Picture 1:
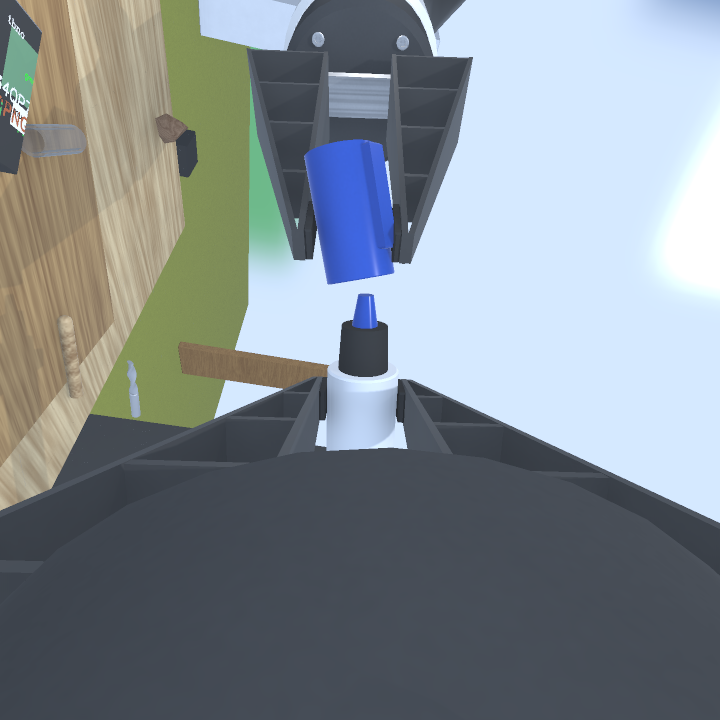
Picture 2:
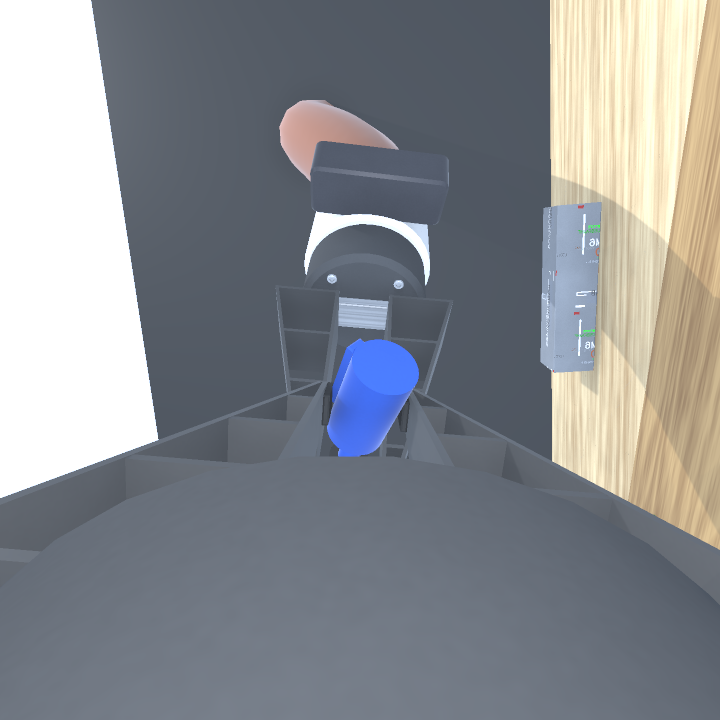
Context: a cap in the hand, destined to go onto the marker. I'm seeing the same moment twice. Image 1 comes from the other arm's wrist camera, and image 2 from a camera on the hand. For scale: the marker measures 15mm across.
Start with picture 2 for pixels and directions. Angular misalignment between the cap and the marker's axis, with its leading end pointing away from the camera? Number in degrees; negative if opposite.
9
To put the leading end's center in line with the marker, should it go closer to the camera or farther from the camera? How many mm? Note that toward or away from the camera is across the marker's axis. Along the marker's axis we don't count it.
0.0 mm
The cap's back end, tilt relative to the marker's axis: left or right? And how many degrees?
right, 12 degrees
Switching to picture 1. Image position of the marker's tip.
(366, 295)
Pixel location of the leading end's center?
(360, 279)
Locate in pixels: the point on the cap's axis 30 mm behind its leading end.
(342, 168)
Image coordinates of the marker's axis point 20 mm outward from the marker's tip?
(368, 222)
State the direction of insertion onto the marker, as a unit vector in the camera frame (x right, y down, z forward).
[-0.03, 0.94, 0.33]
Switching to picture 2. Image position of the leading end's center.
(355, 429)
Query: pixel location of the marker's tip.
(349, 437)
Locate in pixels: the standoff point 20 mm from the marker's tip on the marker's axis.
(352, 395)
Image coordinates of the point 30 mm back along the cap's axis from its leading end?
(381, 375)
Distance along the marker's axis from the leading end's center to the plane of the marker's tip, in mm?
4.5 mm
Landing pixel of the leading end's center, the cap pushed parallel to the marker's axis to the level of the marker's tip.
(354, 438)
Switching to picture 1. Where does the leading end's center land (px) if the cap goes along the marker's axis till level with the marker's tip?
(360, 294)
